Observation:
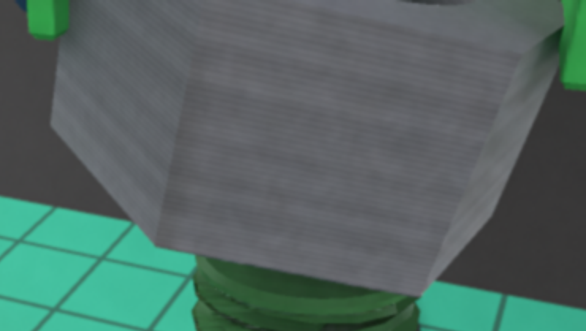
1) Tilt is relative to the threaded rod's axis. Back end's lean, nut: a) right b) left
a
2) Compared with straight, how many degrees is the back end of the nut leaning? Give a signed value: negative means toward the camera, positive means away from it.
-3°
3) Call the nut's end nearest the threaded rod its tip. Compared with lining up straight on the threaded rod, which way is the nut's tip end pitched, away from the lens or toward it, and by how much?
Away from the lens, 3°
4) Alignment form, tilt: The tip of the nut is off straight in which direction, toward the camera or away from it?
The tip is off straight by 3° away from the camera.
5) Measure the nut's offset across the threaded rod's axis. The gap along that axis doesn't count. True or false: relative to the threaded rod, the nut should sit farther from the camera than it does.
False
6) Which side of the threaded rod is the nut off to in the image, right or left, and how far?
Left, 3.2 mm
